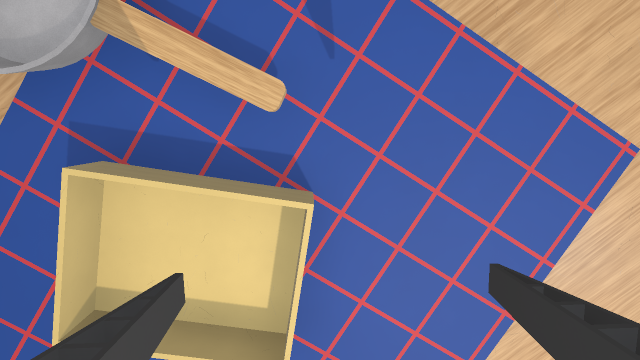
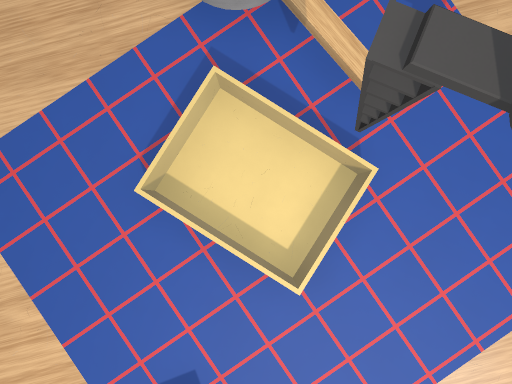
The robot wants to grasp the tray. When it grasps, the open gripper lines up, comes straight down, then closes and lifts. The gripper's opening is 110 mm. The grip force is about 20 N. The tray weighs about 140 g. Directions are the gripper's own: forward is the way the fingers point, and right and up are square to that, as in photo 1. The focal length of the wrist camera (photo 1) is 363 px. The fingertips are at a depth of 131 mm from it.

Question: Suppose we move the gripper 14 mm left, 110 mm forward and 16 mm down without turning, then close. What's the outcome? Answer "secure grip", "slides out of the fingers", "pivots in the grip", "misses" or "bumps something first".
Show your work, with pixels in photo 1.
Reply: Open fingertips: (220, 238) and (385, 233)
Their height above the table: 49 mm
Way in: clear.
Between the pads: nothing. They close 3 mm short of it.
Answer: misses
